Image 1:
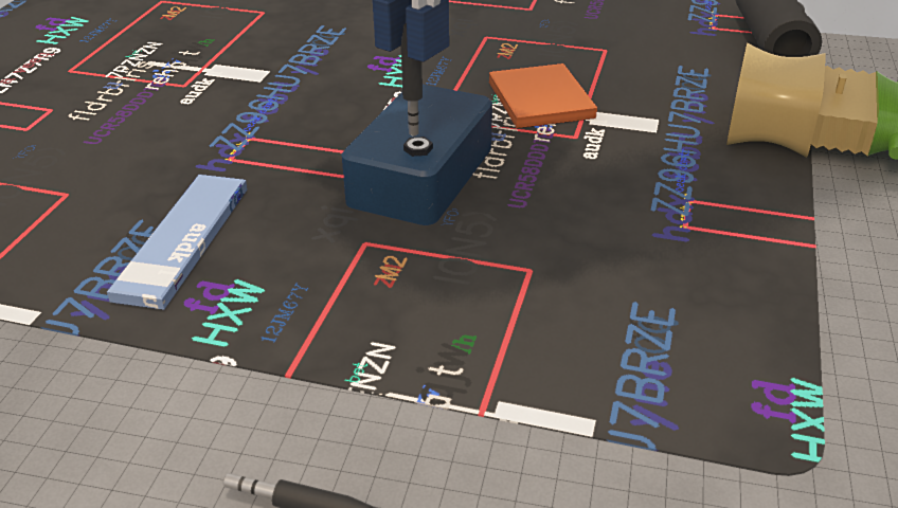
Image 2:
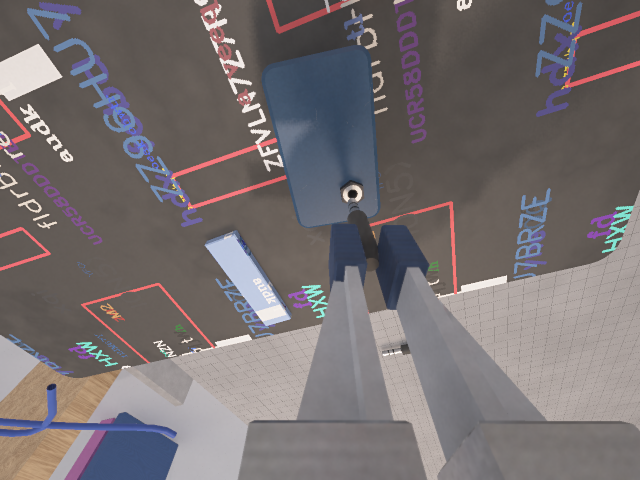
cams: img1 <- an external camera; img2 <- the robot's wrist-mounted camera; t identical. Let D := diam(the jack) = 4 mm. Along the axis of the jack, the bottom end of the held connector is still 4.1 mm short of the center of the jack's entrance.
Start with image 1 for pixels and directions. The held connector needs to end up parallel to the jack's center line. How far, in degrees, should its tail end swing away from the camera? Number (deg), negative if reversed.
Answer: 0

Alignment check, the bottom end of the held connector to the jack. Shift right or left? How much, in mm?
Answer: 1 mm right

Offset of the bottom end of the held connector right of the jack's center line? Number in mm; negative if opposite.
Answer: -1

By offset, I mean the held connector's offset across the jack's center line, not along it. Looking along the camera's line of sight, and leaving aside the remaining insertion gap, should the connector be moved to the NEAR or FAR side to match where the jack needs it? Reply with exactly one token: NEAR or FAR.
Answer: FAR
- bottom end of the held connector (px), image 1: [413, 134]
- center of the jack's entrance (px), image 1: [418, 143]
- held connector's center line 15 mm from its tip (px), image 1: [412, 93]
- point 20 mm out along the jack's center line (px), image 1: [416, 90]
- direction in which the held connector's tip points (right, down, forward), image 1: [0.01, 0.80, 0.60]
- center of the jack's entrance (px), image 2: [352, 194]
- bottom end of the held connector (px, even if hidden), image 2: [351, 201]
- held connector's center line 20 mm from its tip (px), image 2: [359, 227]
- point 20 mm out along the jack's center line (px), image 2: [360, 218]
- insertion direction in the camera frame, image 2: [-0.01, -0.53, 0.85]
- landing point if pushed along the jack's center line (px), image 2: [350, 197]
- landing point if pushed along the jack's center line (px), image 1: [414, 144]
